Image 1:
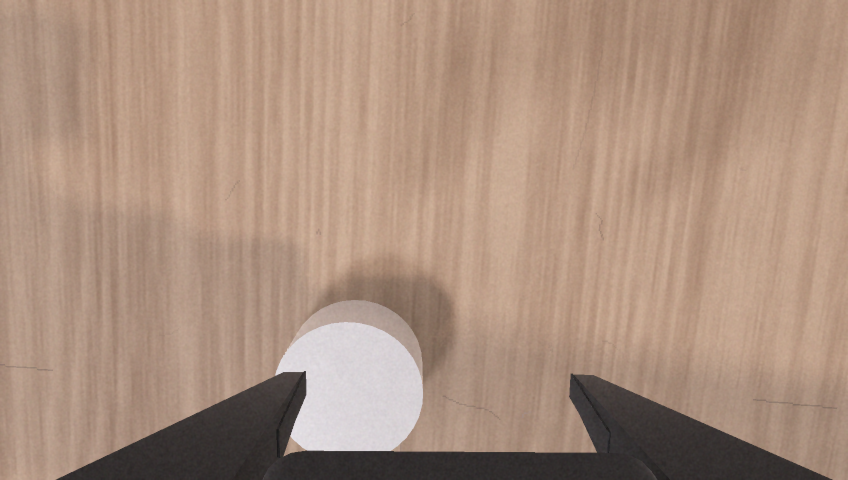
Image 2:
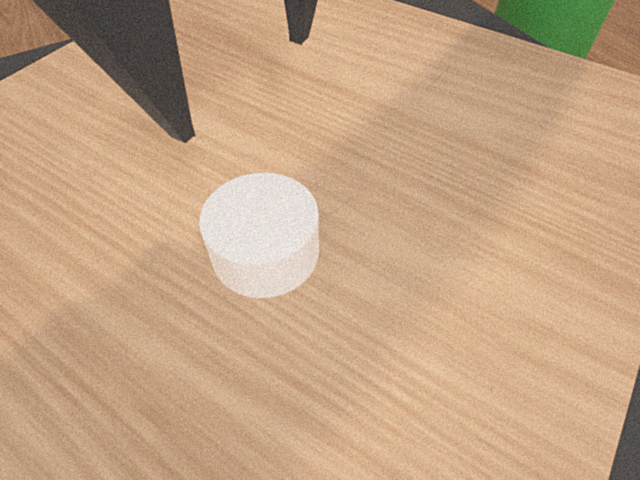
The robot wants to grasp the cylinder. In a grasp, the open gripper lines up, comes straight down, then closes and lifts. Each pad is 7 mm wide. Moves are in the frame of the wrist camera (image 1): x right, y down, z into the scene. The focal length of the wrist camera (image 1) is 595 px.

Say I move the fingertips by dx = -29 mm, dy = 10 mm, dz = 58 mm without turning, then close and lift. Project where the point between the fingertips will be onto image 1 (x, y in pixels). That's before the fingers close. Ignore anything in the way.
(356, 372)

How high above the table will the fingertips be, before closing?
12 mm

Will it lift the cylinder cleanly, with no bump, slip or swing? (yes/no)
yes
